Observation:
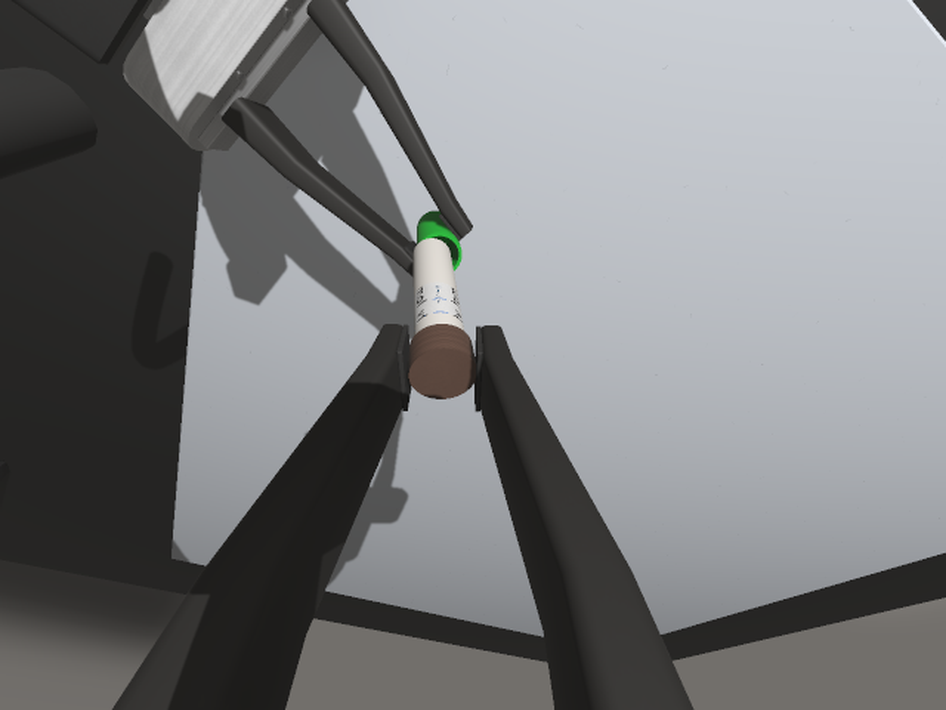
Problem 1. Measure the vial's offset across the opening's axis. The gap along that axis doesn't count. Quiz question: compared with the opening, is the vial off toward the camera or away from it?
Toward it

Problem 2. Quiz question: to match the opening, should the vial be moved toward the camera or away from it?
Away from it

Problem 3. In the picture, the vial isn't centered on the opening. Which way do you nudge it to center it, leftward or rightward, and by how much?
Rightward, 4.0 mm

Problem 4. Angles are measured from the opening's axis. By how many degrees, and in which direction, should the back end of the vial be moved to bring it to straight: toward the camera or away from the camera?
6°, toward the camera

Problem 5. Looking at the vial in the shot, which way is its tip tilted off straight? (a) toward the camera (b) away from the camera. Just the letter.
a

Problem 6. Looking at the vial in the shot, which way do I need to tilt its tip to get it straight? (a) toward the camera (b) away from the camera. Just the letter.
b
